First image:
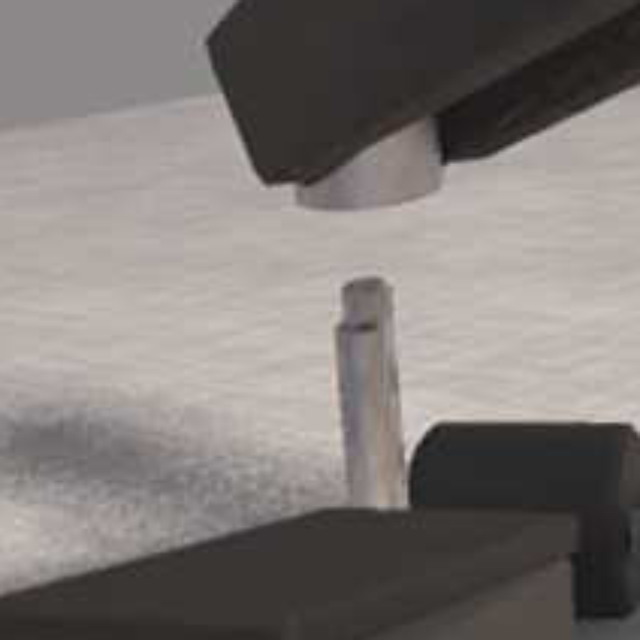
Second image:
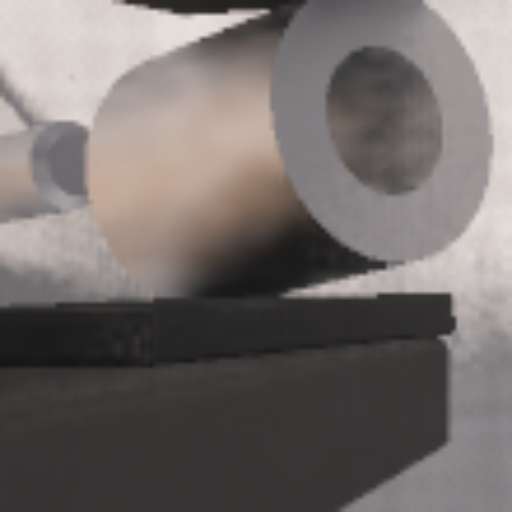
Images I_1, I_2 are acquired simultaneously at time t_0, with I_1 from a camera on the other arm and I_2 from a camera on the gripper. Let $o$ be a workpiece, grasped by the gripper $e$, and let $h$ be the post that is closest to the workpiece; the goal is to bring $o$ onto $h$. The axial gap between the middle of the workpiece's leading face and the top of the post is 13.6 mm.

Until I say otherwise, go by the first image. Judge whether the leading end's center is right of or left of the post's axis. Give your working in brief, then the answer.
Leading end at (370, 194), post at (360, 319)
Gap along the axis ≈ 13.6 mm
Pushed straight on, it lands at (379, 314)
Its miss has a component of 18.9 px right
Scale that way ≈ 9.03 px/mm
Offset = 18.9 / 9.03 = 2.1 mm
Final answer: right
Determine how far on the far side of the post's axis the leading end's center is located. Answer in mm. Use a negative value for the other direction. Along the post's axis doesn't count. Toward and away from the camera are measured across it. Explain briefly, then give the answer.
The first image: leading end at (370, 194), post at (360, 319)
The second image: leading end at (192, 182), post at (75, 163)
Let g be the gap along the axis, d the offset away from the first image's camera, and s the offset to the right in the first image
s ≈ 2.1 mm
In the first image it looks 13.7 mm out along the axis: 0.98 g + 0.21 d = 13.7
In the second image it looks 2.7 mm across the axis (down is positive): 0.83 d + 0.56 s = 2.7
Solving: g = 13.6 mm, d = 1.8 mm
Final answer: 1.8
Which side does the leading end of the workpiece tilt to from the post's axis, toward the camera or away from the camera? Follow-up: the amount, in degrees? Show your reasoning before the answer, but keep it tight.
If it were straight, the workpiece would be seen about 81° from end-on
It's seen about 78° from end-on
Its rear end leans 81 - 78 = 3° toward the camera, so its leading end points away from the camera
Final answer: away, 3°
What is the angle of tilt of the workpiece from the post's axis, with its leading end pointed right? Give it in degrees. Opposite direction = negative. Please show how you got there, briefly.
Leading end at (370, 194)
10 mm back along its center line: (358, 105)
If it were straight, that would be at (363, 104)
The difference has a component of 5.1 px left
At about 9.15 px/mm, that's 5.1 / 9.15 = 0.6 mm
Its rear end leans asin(0.6 / 10) = 3° that way, so its leading end points right
Final answer: 3
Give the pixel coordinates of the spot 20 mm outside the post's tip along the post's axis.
(346, 140)
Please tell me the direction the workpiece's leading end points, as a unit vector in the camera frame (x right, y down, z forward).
[0.13, 0.97, 0.22]
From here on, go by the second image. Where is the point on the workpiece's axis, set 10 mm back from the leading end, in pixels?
(289, 151)
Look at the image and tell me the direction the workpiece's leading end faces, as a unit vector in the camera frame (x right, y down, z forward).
[-0.61, 0.17, 0.78]
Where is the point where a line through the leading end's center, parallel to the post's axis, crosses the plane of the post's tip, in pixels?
(75, 204)
